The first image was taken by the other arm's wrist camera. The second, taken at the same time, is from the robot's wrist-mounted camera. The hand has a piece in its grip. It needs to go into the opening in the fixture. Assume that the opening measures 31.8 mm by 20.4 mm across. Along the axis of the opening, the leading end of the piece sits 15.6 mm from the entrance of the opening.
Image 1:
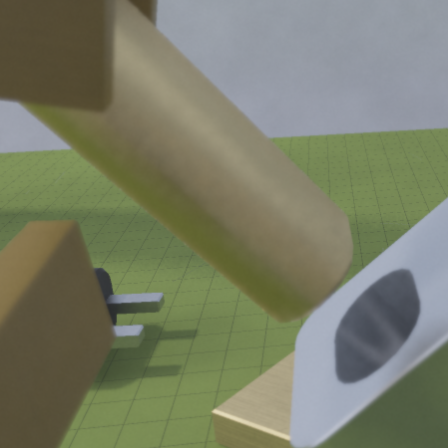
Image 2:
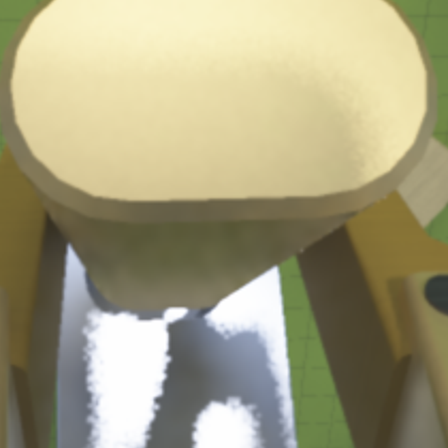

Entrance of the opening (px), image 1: (375, 322)
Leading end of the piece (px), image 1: (316, 268)
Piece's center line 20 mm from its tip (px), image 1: (234, 193)
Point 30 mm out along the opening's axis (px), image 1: (260, 211)
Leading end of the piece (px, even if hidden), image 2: (166, 261)
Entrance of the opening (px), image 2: (158, 272)
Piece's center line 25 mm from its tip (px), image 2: (172, 241)
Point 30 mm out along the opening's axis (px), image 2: (175, 252)
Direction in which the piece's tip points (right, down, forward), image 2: [0.01, 0.30, 0.95]
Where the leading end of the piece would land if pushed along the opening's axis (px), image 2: (158, 270)
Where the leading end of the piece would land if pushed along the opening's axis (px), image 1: (374, 323)
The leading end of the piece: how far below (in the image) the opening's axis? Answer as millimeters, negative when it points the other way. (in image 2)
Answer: -0.4
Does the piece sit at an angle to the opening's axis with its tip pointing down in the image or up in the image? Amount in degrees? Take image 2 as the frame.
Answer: 0 deg
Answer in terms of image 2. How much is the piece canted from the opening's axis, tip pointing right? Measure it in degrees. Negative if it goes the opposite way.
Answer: 4
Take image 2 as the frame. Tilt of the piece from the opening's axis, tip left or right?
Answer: Right
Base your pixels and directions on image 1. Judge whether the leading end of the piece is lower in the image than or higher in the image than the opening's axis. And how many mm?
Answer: 0.3 mm lower
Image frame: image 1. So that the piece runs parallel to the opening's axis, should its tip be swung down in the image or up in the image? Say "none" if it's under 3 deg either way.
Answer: none
